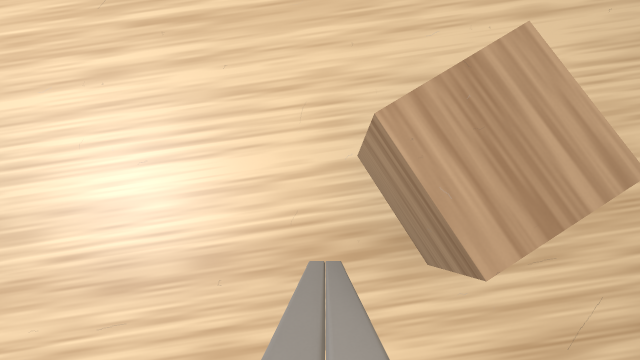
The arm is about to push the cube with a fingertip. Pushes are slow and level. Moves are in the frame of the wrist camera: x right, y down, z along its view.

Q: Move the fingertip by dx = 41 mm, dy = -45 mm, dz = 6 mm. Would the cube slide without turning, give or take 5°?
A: No

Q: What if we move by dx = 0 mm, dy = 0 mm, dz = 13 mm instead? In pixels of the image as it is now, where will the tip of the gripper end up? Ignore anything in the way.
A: (324, 264)
